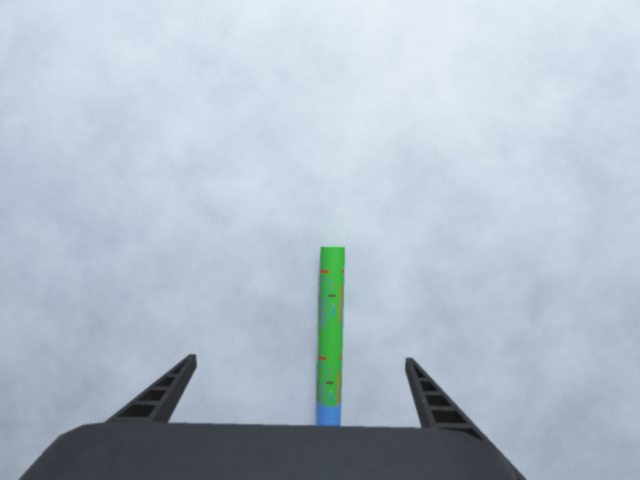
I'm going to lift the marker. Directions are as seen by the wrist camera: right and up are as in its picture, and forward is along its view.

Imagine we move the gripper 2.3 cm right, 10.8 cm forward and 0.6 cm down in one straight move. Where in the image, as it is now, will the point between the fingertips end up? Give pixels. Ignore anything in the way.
(344, 317)

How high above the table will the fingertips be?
1.2 cm

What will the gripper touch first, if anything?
Nothing
